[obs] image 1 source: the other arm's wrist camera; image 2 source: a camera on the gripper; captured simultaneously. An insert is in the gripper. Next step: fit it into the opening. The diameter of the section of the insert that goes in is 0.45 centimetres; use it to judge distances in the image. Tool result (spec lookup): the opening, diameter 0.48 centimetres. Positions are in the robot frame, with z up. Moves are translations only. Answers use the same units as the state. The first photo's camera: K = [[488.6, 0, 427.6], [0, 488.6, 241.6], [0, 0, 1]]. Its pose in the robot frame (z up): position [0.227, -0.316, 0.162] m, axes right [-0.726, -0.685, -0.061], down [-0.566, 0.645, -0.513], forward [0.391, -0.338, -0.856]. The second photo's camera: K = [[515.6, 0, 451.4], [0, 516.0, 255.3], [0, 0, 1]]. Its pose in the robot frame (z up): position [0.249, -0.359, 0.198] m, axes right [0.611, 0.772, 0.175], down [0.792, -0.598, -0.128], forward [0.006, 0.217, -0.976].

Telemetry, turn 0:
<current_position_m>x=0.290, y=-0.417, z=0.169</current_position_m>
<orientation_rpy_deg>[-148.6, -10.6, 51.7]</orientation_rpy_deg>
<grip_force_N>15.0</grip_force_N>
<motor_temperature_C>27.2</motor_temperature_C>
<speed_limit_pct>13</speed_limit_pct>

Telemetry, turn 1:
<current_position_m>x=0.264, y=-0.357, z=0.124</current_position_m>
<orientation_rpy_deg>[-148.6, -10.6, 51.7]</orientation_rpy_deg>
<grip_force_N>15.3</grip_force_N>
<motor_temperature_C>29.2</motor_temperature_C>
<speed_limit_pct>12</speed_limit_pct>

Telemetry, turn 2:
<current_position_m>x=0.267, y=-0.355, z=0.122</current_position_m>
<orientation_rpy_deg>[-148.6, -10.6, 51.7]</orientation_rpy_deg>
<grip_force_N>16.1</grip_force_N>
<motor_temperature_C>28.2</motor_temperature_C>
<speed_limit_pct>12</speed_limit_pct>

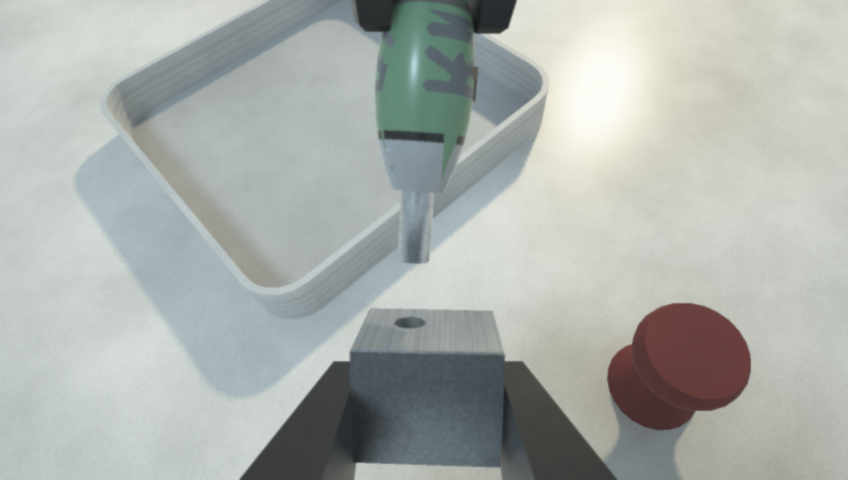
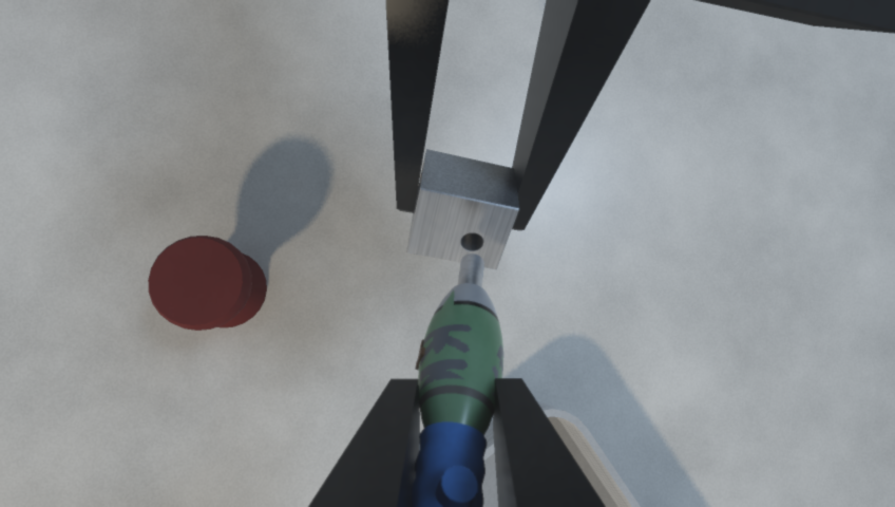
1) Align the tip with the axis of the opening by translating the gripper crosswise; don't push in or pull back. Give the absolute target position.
x=0.269, y=-0.356, z=0.120
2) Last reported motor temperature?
28.2 C
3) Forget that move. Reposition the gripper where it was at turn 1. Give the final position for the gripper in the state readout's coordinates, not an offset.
x=0.264, y=-0.357, z=0.124
